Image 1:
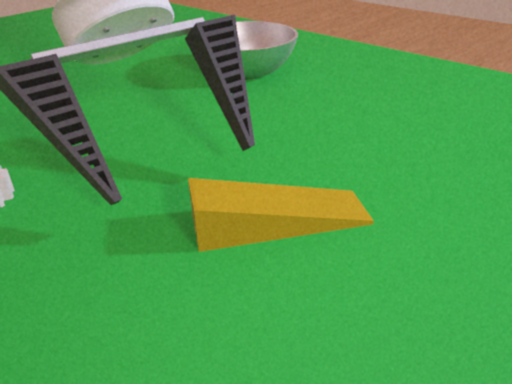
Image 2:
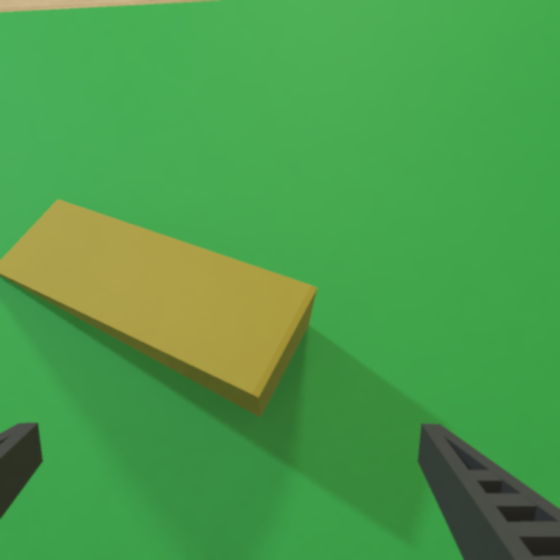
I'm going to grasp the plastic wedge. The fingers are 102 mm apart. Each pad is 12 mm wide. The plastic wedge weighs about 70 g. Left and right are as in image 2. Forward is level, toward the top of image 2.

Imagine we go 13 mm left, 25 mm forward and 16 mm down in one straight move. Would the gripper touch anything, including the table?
No.
